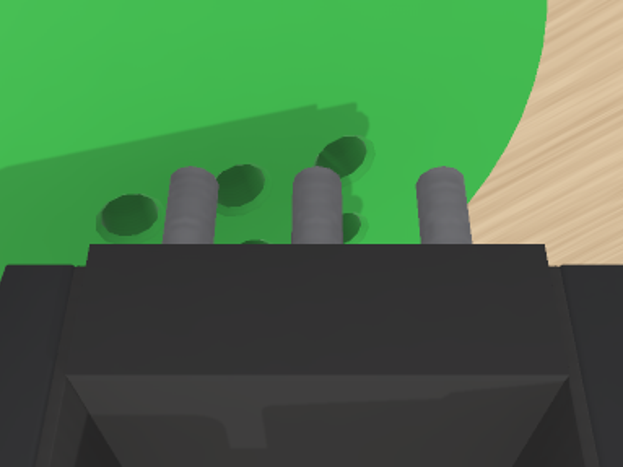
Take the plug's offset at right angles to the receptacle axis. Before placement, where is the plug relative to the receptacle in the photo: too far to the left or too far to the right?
It's too far to the right.

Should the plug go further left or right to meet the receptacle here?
left

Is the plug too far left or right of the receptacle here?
right

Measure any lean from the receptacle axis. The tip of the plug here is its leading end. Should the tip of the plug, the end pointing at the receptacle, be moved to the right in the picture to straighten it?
No

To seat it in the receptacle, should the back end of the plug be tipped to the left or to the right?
right

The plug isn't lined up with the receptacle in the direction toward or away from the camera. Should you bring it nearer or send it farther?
Farther

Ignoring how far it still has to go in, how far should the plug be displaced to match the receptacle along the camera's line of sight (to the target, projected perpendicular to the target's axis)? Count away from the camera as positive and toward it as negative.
+4.5 mm
